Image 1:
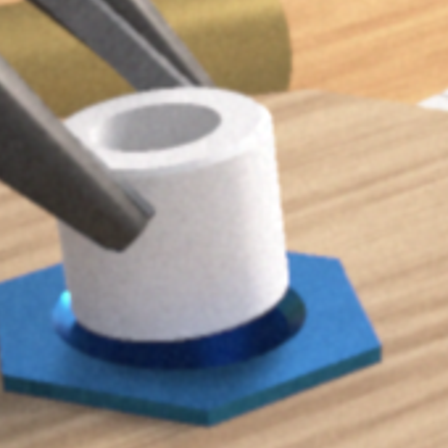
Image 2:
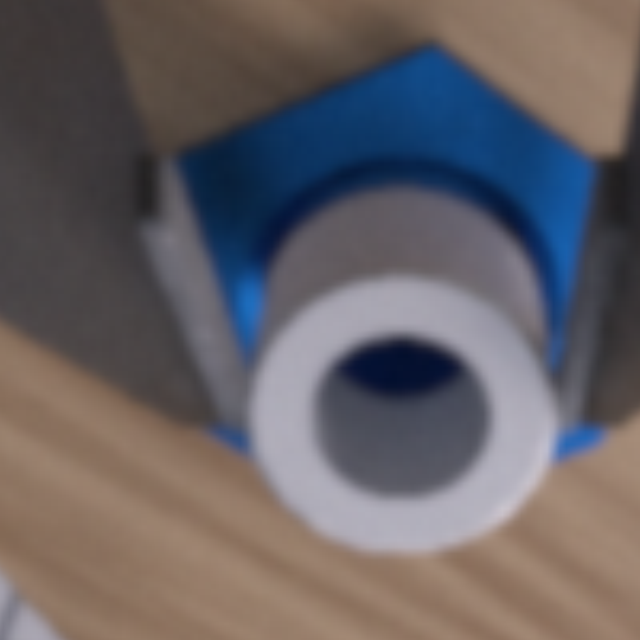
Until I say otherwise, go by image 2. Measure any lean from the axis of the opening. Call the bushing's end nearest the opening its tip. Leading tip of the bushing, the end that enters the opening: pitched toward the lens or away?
Away
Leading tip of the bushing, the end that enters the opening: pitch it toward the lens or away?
Toward the lens
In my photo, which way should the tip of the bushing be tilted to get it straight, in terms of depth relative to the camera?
Toward the camera
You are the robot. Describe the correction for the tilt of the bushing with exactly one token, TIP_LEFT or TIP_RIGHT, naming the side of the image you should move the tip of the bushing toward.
TIP_LEFT
